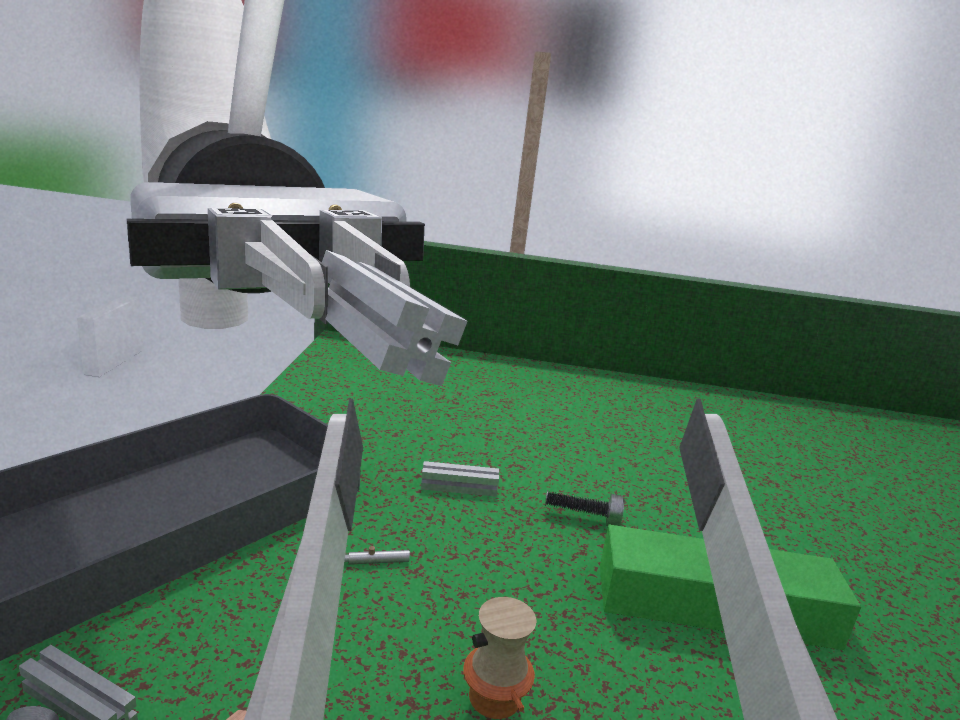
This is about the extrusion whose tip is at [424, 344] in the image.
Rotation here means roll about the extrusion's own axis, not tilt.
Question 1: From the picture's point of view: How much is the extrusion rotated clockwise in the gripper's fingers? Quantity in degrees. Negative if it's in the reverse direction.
20
